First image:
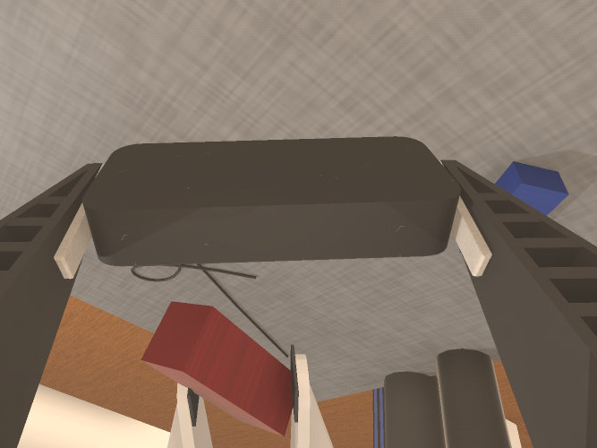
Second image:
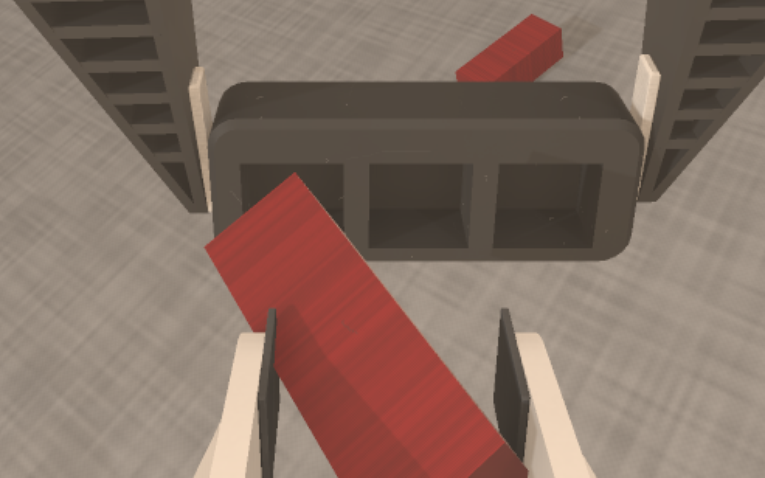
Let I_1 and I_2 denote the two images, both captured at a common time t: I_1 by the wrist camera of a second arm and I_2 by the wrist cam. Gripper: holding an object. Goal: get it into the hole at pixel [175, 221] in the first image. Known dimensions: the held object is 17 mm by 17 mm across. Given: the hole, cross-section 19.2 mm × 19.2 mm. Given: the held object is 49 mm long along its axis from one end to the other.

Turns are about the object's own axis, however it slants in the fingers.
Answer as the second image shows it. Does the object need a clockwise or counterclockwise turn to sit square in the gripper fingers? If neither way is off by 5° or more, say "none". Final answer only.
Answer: clockwise

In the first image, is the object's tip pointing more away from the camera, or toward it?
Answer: toward
